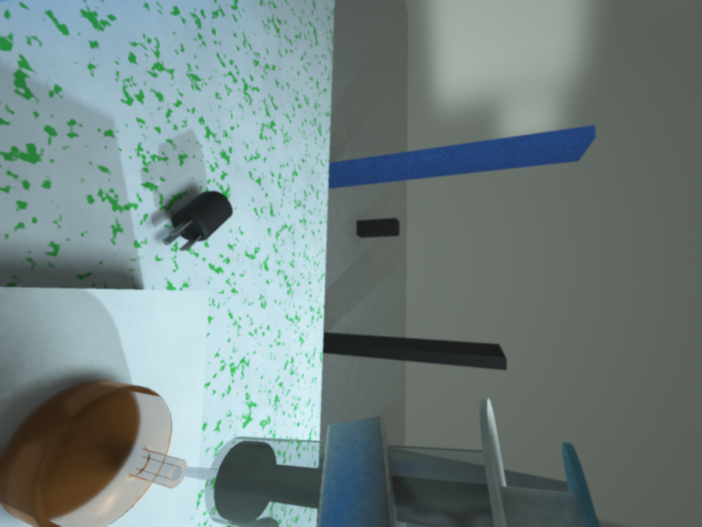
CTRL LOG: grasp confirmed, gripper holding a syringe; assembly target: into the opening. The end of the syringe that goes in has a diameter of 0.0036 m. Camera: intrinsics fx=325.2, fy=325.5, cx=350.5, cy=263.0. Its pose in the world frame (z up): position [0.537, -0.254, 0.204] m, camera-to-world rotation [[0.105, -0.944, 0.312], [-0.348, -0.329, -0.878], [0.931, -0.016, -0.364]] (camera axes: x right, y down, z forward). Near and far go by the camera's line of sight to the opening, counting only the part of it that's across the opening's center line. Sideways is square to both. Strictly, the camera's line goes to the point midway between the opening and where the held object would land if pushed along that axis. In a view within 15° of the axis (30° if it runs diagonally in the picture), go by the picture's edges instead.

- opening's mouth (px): [177, 473]
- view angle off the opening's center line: 48°
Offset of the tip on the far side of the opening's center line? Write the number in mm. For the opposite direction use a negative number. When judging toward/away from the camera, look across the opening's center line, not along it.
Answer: -1.5
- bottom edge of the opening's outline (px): [173, 480]
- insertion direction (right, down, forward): [-0.93, 0.02, 0.36]
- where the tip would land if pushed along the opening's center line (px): [176, 468]
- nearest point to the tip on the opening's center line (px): [187, 476]
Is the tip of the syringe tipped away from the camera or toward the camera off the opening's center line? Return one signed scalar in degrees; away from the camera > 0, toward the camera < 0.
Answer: 7
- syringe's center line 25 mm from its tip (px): [244, 478]
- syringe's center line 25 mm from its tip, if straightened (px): [247, 489]
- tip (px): [186, 471]
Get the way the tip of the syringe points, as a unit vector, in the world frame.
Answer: [-0.13, -0.09, -0.99]
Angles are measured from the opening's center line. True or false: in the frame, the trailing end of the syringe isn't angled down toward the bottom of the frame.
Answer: True
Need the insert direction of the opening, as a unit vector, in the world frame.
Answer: [0.00, 0.00, -1.00]
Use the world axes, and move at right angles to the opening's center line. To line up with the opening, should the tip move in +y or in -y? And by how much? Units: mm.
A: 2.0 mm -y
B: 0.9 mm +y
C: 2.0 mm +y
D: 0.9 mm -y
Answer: D
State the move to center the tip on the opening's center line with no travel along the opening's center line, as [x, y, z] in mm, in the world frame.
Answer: [-1.7, -0.9, 0.0]
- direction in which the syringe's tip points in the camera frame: [-0.90, 0.17, 0.40]
